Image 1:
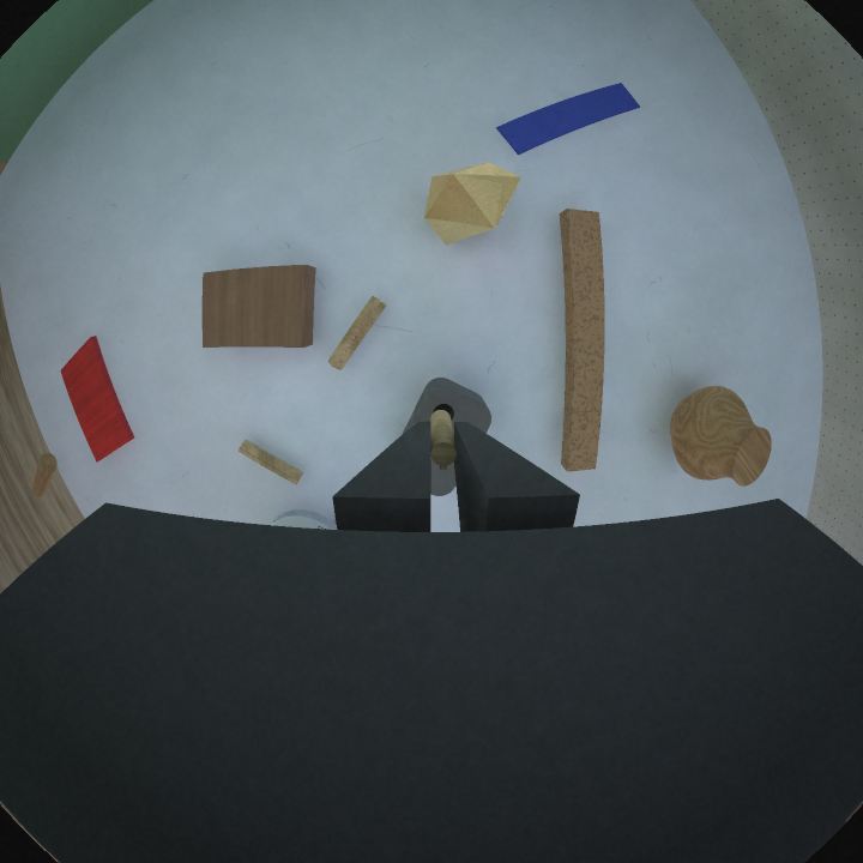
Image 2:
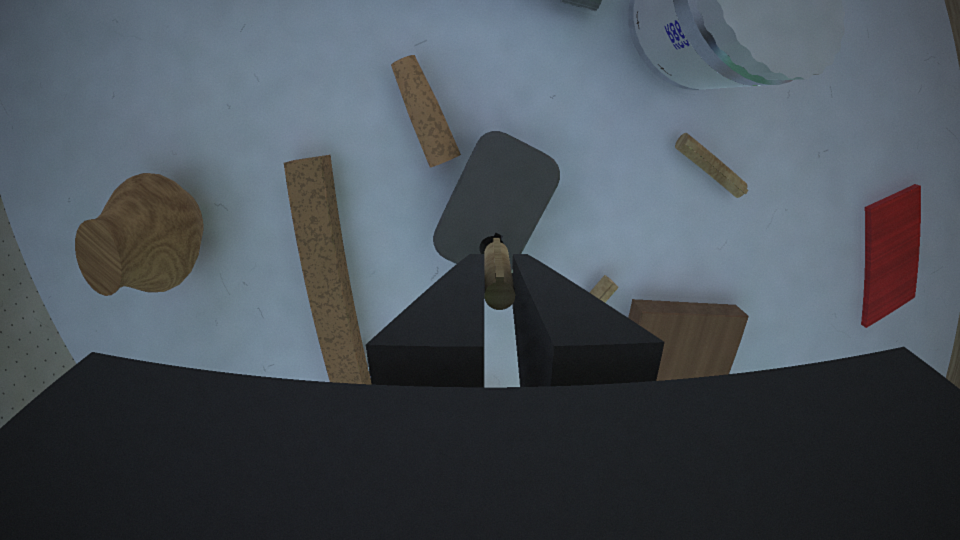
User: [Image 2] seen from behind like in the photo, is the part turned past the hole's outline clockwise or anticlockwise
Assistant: anticlockwise
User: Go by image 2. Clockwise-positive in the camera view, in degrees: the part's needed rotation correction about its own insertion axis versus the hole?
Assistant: 26°
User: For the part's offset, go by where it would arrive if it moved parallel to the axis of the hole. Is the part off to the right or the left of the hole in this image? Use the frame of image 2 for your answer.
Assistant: The right
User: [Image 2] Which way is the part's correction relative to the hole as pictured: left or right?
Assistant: Left
